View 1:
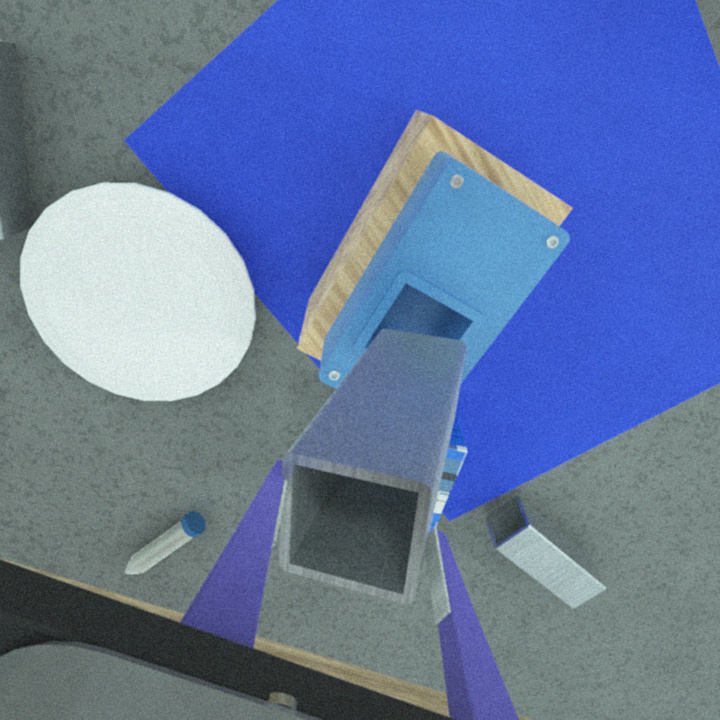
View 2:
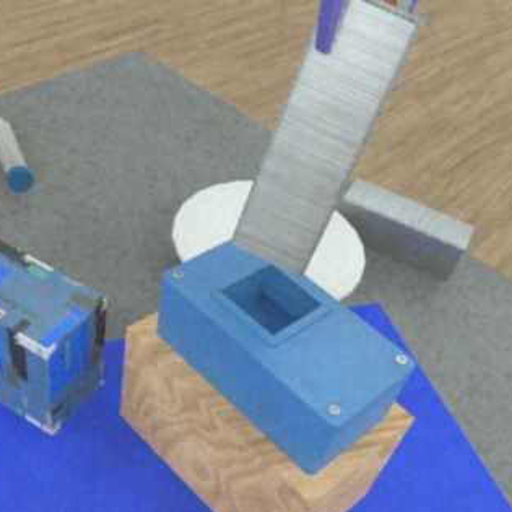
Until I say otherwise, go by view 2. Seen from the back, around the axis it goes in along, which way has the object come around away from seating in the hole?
Counterclockwise
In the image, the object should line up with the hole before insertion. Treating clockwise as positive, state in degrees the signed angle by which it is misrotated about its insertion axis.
-26°
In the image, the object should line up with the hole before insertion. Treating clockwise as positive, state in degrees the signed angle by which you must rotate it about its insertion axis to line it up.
+26°
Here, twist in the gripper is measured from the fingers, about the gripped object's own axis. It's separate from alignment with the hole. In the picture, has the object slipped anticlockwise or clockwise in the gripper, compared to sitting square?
anticlockwise
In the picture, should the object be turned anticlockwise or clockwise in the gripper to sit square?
clockwise
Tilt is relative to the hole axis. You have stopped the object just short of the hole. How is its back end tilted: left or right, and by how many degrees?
Right, 7°
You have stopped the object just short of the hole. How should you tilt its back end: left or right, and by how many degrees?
Left, 7°
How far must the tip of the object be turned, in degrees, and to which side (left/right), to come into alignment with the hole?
7 degrees, right
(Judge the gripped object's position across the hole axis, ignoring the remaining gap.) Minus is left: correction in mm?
4.7 mm
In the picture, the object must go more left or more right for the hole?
More right
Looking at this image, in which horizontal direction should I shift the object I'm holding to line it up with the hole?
To the right.
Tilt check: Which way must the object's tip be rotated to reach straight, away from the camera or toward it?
The tip must be rotated 15° away from the camera.
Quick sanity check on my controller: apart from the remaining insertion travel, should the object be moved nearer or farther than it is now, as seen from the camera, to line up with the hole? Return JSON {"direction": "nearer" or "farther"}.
{"direction": "nearer"}
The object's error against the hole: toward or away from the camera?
Away
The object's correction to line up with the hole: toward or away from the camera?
Toward
